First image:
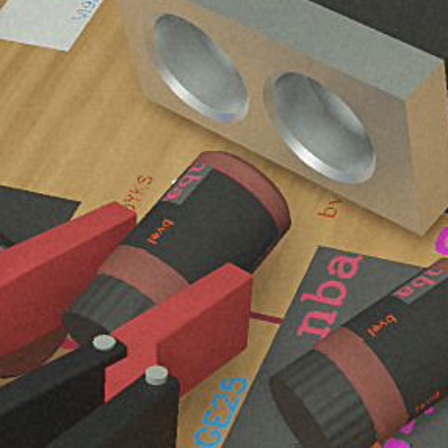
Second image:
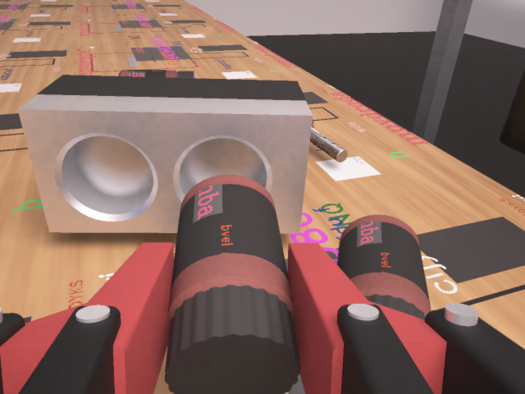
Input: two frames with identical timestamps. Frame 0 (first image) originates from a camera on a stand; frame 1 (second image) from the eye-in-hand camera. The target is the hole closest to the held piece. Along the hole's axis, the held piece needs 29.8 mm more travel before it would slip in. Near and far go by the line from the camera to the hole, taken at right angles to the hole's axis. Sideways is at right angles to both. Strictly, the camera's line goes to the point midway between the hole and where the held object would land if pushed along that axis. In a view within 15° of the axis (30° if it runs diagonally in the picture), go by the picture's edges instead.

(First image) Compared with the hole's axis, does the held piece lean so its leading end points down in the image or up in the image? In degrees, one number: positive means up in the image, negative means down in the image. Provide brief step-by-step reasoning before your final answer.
Leading end at (248, 187)
30 mm back along its center line: (174, 274)
If it were straight, that would be at (168, 266)
The difference has a component of 9.8 px down in the image
At about 4.16 px/mm, that's 9.8 / 4.16 = 2.4 mm
Its rear end leans asin(2.4 / 30) = 5° that way, so its leading end points up in the image
Answer: 5
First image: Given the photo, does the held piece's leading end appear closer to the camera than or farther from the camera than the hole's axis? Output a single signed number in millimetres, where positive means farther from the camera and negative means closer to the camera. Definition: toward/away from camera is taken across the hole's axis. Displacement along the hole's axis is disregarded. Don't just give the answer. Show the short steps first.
The first image: leading end at (248, 187), hole at (318, 128)
The second image: leading end at (228, 210), hole at (223, 181)
Let g be the gap along the axis, d the offset away from the first image's camera, and s the offset downward in the first image
s ≈ -1.9 mm
In the first image it looks 22.8 mm out along the axis: 0.87 g + 0.49 d = 22.8
In the second image it looks 2.0 mm across the axis (right is positive): -0.55 d + 0.84 s = 2.0
Solving: g = 29.9 mm, d = -6.5 mm
Answer: -6.5
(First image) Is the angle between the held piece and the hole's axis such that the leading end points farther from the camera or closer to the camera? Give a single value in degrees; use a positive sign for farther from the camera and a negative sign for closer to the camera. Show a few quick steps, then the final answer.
If it were straight, the held piece would be seen about 64° from end-on
It's seen about 67° from end-on
Its rear end leans 67 - 64 = 3° farther from the camera, so its leading end points closer to the camera
Answer: -3
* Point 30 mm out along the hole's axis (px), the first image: (245, 200)
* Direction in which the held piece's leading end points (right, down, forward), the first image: [0.52, -0.70, 0.49]
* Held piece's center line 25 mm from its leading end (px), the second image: (230, 268)
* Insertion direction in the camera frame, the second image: [-0.05, -0.50, 0.86]
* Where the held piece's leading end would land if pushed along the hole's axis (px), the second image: (229, 166)
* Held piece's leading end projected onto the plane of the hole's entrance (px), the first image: (321, 114)
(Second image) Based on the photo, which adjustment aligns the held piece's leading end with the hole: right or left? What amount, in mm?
2.0 mm left
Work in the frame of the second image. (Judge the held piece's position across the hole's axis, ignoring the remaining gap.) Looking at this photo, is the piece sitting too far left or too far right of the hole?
It's sitting too far right.
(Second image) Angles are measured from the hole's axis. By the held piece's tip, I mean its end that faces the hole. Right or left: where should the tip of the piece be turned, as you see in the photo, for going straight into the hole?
right
